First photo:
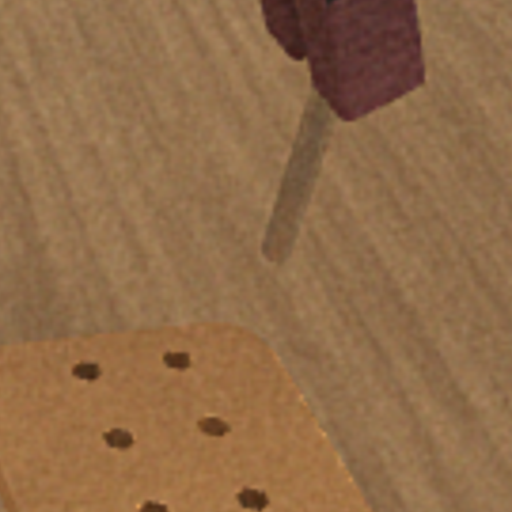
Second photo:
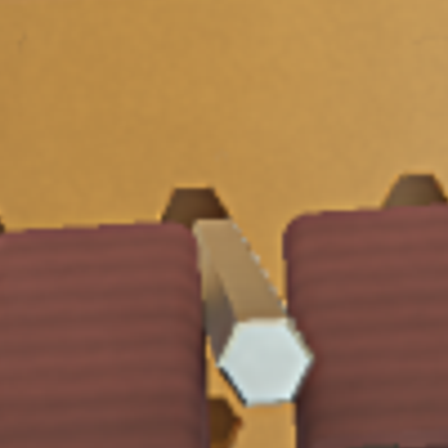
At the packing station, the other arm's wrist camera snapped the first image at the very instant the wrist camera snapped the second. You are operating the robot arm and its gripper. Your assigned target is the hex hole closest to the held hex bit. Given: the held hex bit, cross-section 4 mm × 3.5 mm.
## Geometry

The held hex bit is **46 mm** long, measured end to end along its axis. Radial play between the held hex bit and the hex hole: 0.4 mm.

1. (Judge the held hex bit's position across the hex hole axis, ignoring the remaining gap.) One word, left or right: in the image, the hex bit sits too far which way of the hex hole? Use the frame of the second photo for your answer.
right
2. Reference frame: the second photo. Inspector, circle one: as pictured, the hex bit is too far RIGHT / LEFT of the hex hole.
Right
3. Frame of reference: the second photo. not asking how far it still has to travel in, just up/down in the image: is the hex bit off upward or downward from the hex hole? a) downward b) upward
b
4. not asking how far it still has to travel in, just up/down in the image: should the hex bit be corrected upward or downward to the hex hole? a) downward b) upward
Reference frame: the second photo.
a
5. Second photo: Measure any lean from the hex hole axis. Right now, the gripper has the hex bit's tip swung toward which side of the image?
Left
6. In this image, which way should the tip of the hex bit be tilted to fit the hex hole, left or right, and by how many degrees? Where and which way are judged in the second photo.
Right, 1.8 degrees
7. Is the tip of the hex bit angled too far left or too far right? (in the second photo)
Too far left
